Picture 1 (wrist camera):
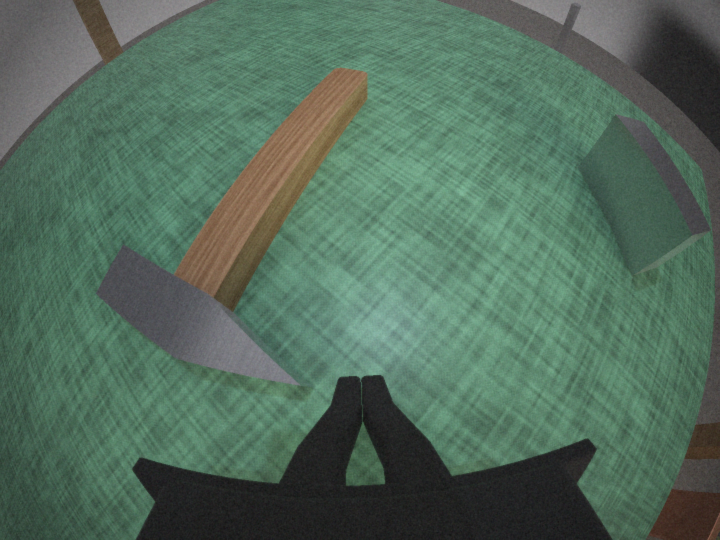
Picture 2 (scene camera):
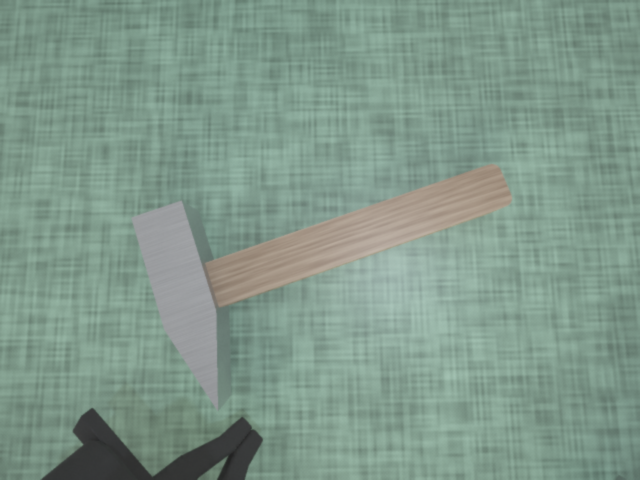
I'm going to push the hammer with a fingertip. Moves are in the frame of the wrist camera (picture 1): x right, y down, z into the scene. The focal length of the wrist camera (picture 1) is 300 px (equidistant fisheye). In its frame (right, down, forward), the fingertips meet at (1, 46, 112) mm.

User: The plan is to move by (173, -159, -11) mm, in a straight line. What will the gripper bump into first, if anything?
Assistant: Nothing
